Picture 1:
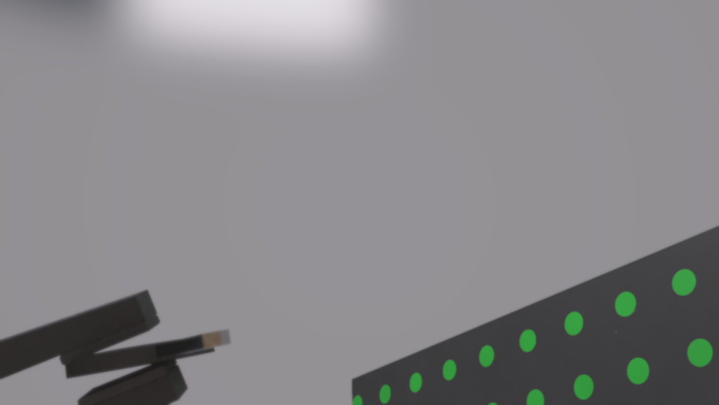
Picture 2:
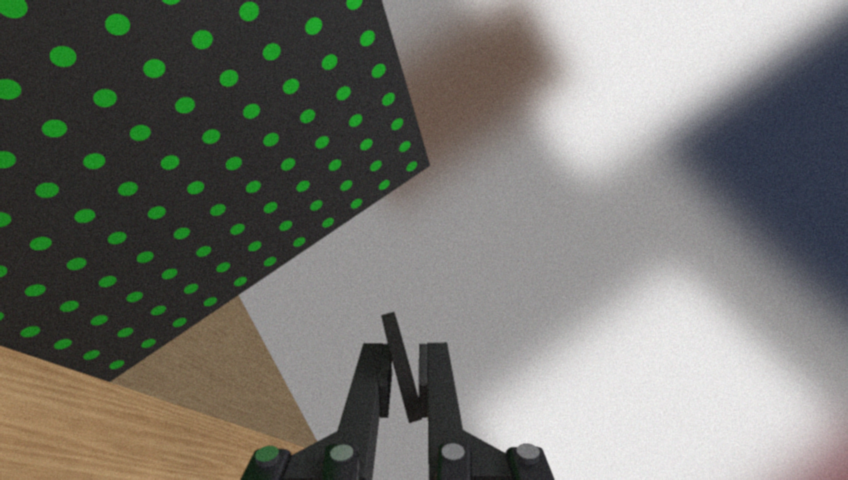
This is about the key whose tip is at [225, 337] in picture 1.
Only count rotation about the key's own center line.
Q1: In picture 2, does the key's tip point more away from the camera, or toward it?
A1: Away

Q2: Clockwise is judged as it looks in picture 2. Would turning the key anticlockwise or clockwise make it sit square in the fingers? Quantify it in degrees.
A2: 15.6° clockwise

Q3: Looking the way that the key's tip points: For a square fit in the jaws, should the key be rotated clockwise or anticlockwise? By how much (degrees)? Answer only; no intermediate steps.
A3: 15.6° clockwise

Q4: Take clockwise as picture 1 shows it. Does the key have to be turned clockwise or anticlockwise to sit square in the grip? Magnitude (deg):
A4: 15.6° anticlockwise
